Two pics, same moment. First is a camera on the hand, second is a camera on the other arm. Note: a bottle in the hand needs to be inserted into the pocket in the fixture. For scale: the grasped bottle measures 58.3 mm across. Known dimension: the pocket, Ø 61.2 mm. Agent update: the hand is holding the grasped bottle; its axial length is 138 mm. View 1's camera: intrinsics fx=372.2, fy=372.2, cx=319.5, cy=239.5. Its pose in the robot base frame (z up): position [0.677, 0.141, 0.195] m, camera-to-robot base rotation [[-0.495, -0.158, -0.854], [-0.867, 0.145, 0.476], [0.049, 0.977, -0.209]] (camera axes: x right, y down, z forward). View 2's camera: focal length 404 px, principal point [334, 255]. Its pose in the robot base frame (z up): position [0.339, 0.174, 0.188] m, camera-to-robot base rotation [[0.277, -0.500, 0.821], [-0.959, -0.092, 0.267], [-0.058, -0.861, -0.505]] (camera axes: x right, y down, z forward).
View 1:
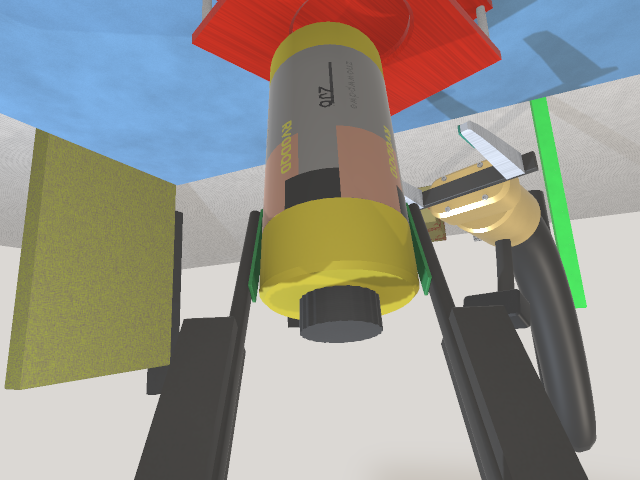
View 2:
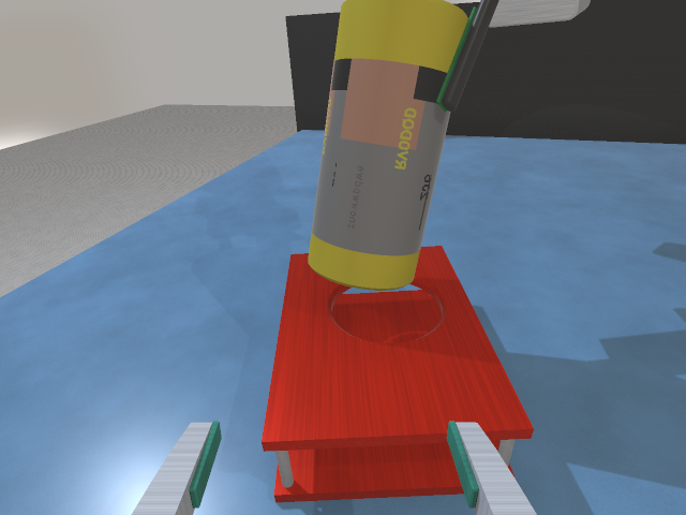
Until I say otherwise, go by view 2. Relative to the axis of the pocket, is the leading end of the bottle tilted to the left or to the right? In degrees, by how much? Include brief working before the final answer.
Leading end at [360, 270]
50 mm back along its center line: [376, 179]
If it were straight, that would be at [357, 183]
The difference has a component of 18.3 px to the right
At about 2.01 px/mm, that's 18.3 / 2.01 = 9.1 mm
Its back end leans asin(9.1 / 50) = 10° that way, so its leading end points to the left
=> 10° left

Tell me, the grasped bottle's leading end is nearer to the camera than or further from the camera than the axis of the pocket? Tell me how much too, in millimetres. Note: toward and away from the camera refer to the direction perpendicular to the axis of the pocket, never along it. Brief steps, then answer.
View 2: leading end at [360, 270], pocket at [385, 302]
View 1: leading end at [325, 74], pocket at [350, 36]
Let g be the gap along the axis, d the offset away from view 2's camera, and s the offset to the right in view 2
s ≈ -14.0 mm
In view 2 it looks 17.4 mm out along the axis: 0.8 g + 0.6 d + 0.02 s = 17.4
In view 1 it looks 15.9 mm out along the axis: 0.76 g - 0.54 d - 0.36 s = 15.9
Solving: g = 18.1 mm, d = 5.3 mm
=> 5.3 mm further

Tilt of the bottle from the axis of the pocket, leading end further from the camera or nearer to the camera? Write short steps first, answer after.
If it were straight, the bottle would be seen about 57° from end-on
It's seen about 71° from end-on
Its back end leans 71 - 57 = 14° further from the camera, so its leading end points nearer to the camera
=> Nearer
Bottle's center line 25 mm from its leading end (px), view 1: [327, 107]
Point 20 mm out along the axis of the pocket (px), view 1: [353, 69]
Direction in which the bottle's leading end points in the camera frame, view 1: [-0.03, -0.87, 0.49]
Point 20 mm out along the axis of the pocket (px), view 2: [386, 272]
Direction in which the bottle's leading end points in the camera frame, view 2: [-0.14, 0.94, 0.30]
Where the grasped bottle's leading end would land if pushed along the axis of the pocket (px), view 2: [361, 297]
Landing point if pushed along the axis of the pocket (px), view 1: [324, 44]

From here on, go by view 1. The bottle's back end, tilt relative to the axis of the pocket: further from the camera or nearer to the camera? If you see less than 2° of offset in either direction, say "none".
Nearer
